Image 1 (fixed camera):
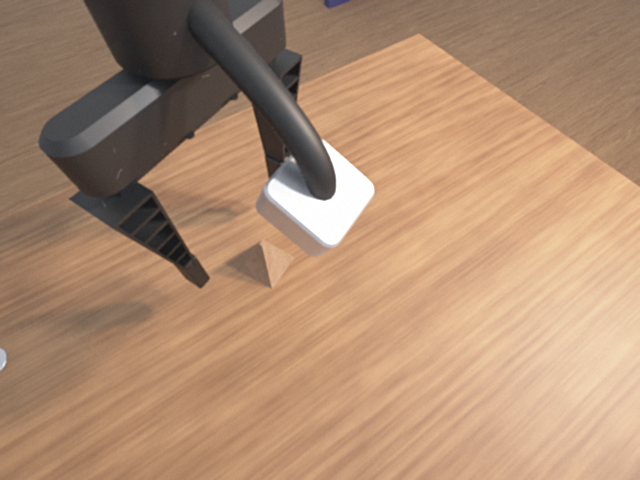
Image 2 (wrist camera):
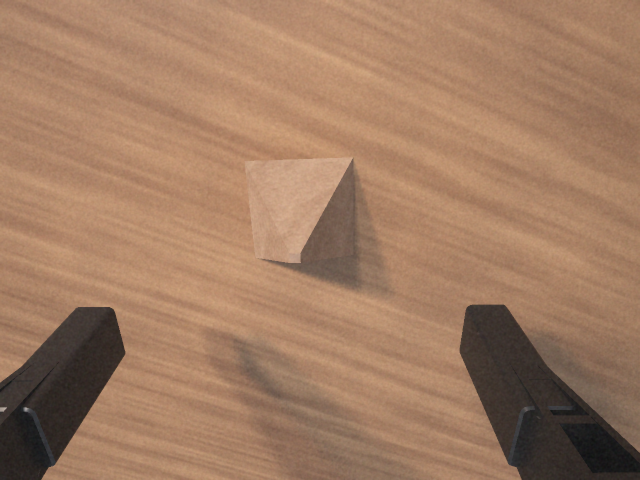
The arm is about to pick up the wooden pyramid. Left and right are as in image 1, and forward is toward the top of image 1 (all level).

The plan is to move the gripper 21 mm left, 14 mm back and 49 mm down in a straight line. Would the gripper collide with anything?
Yes
